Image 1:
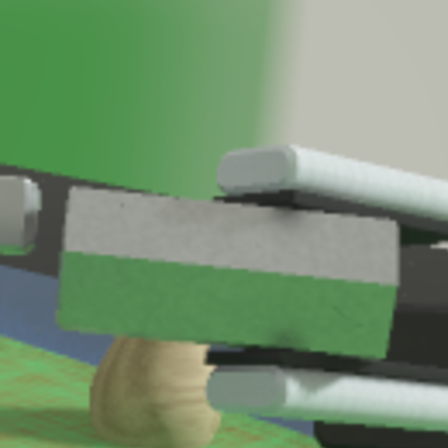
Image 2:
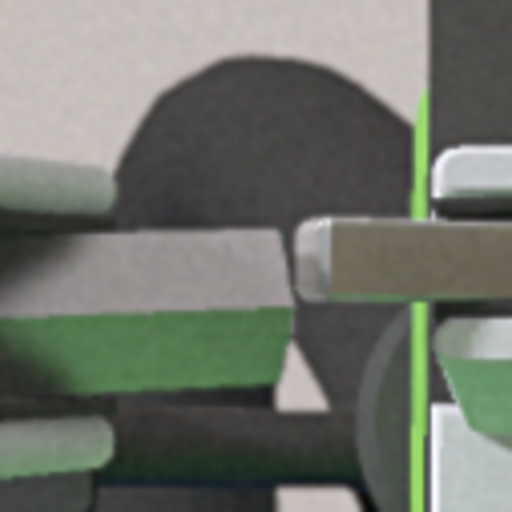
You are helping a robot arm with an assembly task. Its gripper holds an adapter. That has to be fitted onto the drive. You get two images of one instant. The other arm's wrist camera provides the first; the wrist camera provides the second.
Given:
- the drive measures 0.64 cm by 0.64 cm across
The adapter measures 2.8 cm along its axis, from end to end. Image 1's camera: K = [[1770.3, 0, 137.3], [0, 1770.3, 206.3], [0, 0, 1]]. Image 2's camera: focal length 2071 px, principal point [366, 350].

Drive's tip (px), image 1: [36, 217]
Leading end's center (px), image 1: [63, 259]
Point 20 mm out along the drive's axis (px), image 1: [262, 231]
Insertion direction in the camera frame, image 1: [-1.00, -0.06, 0.00]
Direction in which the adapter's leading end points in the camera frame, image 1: [-0.99, -0.10, 0.00]
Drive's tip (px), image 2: [305, 259]
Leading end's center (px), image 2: [267, 306]
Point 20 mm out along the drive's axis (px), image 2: [56, 255]
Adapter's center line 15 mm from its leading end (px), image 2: [82, 313]
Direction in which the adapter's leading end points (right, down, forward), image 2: [0.93, -0.04, 0.37]
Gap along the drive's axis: 3 mm
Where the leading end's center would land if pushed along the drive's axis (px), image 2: [299, 306]
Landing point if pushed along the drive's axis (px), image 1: [33, 257]
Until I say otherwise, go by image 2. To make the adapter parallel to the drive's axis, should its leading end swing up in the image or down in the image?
Down
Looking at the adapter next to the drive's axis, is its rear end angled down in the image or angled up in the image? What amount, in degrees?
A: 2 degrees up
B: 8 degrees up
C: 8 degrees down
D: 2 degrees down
D
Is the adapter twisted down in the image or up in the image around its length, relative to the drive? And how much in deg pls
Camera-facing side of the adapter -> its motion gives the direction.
1 degree down
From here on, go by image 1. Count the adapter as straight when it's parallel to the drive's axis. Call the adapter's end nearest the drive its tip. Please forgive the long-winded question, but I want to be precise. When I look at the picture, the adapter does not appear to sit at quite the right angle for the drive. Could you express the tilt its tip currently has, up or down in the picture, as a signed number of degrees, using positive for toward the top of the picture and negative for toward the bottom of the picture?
+2°
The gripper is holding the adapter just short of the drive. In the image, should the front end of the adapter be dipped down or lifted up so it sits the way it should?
down
